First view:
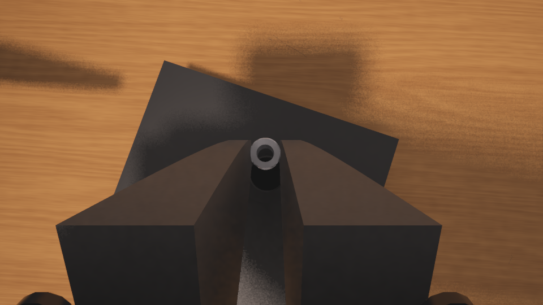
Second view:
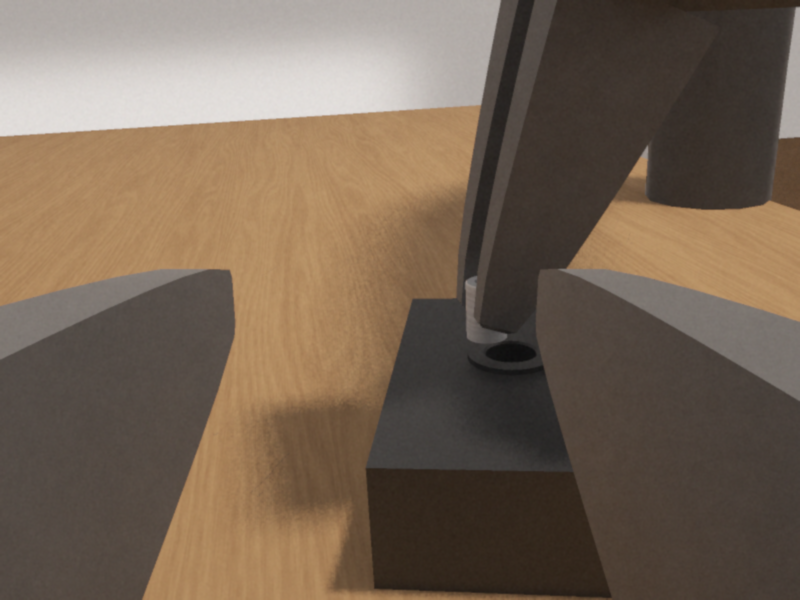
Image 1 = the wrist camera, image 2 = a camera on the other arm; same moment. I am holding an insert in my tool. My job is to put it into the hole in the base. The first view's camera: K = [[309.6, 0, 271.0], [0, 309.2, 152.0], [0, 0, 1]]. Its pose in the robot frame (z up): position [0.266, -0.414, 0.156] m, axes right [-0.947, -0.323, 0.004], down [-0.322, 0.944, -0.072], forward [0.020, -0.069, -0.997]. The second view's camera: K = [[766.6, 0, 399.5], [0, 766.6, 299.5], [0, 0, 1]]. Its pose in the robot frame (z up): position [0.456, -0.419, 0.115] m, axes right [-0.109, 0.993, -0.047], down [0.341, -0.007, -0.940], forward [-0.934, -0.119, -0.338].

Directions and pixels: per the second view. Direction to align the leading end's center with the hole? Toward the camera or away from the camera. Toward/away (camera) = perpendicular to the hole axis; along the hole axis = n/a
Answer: away
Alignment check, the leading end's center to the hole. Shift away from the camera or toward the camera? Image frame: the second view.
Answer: away
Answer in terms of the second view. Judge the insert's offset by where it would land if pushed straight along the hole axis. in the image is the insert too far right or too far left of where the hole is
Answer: too far left
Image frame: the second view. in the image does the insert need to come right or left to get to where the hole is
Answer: right
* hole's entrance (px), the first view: (266,173)
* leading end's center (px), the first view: (265,156)
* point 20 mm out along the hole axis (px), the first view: (266,173)
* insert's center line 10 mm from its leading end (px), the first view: (265,154)
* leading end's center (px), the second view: (486,335)
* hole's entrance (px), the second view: (510,351)
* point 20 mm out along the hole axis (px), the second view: (511,280)
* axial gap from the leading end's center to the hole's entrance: 5.6 mm
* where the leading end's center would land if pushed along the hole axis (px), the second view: (487,355)
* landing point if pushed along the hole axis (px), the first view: (265,156)
